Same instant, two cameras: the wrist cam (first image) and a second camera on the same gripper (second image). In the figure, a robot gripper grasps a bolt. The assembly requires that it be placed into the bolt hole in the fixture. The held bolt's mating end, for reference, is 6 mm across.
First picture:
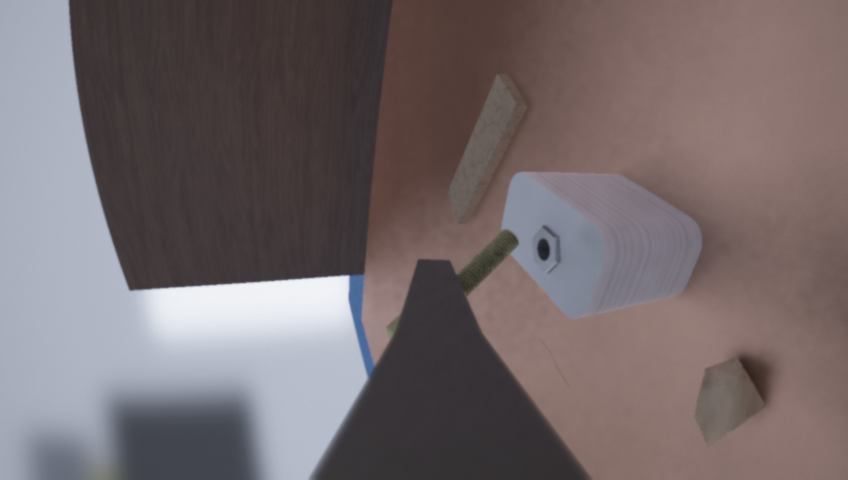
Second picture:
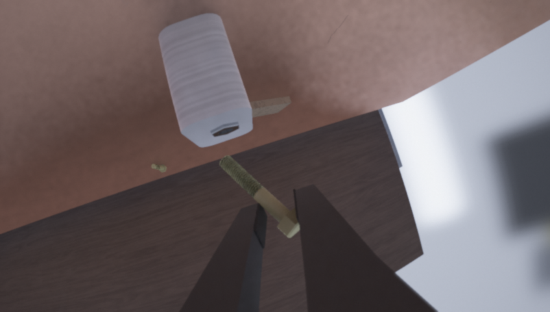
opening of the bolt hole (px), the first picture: (543, 249)
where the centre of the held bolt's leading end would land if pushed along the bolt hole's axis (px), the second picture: (216, 135)
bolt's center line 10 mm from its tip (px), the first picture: (486, 261)
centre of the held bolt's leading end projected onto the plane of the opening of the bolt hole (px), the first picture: (545, 235)
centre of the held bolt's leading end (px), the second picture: (224, 160)
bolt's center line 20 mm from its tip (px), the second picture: (257, 191)
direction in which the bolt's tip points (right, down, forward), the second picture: [-0.71, -0.59, 0.38]

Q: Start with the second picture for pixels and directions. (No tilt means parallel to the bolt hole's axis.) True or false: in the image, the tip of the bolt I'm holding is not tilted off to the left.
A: False

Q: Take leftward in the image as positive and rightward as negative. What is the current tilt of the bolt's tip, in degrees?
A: 24.5°

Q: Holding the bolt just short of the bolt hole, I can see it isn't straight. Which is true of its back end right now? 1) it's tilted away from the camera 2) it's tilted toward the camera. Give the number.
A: 2
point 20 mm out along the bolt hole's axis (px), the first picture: (480, 255)
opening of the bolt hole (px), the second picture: (225, 131)
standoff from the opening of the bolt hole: 11.3 mm
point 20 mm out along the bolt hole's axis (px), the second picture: (241, 177)
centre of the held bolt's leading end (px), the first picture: (510, 237)
